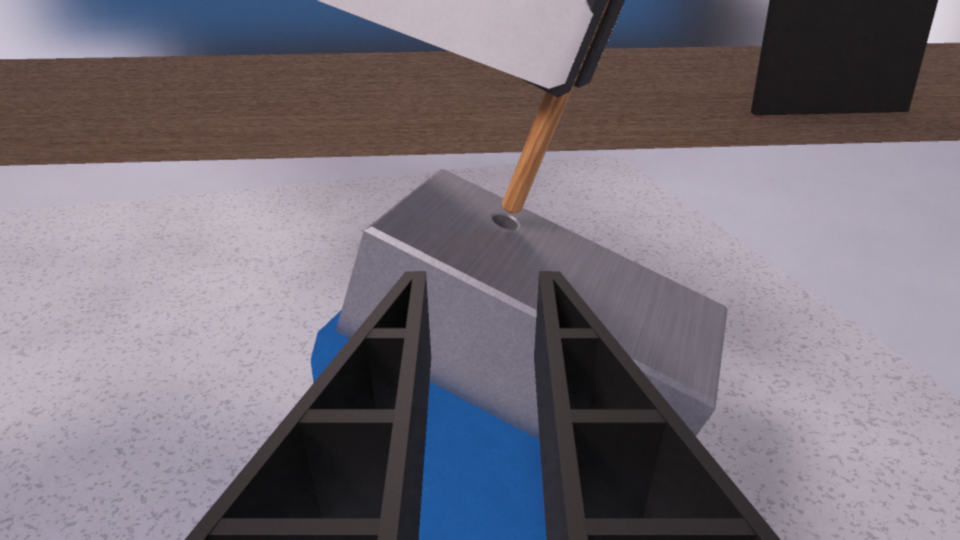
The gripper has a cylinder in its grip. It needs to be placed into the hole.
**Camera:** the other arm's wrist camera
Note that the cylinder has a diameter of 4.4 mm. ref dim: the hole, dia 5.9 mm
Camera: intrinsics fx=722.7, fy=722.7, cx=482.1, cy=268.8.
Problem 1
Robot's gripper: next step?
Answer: Shift the cylinder 1.3 mm away from the camera. Then slide it straight in.

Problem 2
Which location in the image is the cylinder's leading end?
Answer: [510, 209]

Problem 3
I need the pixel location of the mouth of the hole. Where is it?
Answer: [505, 221]

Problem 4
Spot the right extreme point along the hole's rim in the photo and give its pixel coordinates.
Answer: [518, 226]

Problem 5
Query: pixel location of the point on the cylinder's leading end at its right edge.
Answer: [517, 212]

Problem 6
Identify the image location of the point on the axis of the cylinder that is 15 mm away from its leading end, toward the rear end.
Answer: [536, 146]

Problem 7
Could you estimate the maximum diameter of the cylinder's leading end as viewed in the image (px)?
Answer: 14

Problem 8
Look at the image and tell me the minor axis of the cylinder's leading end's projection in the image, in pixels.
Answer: 7

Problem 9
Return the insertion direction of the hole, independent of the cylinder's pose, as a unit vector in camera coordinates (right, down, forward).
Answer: [-0.32, 0.79, 0.53]

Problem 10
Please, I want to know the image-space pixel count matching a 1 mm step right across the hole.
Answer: 4.7

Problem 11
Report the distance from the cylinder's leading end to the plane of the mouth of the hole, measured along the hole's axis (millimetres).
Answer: 3.6

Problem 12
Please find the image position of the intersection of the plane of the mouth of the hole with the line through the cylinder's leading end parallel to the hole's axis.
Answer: [504, 223]

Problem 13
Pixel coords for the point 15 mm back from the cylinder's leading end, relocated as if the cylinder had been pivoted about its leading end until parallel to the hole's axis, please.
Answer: [536, 146]
